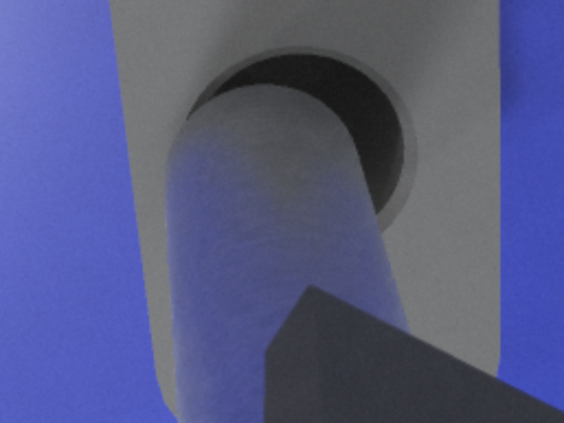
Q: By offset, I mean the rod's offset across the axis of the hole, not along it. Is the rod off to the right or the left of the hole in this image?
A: The left
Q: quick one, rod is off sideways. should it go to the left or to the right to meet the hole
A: to the right
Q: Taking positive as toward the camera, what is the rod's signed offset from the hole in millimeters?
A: -1.6 mm
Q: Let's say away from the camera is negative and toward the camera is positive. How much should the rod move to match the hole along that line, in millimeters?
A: +1.6 mm
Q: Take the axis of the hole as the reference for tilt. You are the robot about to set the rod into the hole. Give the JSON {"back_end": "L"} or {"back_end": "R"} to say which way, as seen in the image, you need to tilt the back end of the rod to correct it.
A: {"back_end": "L"}
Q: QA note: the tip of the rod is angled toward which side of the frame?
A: Left
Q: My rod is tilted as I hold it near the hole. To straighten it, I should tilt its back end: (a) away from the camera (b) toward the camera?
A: a
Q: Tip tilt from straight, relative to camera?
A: 5.8° away from the camera.
